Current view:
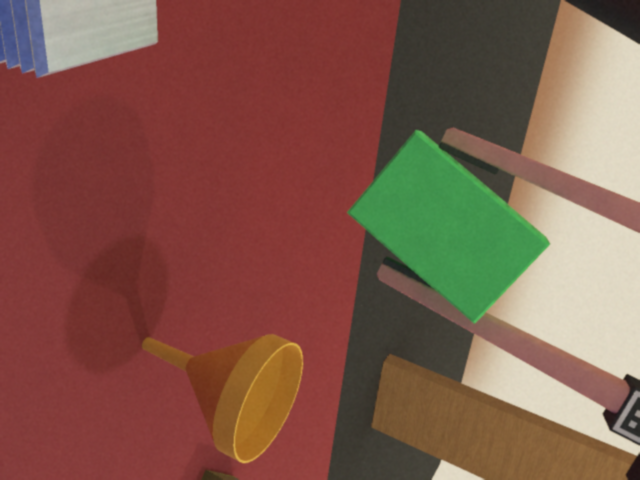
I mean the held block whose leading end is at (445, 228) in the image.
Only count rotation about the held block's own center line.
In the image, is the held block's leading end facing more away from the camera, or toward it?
Toward
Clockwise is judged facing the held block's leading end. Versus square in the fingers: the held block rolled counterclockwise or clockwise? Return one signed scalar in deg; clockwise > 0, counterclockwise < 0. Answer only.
15.0
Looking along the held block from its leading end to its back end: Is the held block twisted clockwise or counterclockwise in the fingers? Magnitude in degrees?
Clockwise, 15.0 degrees
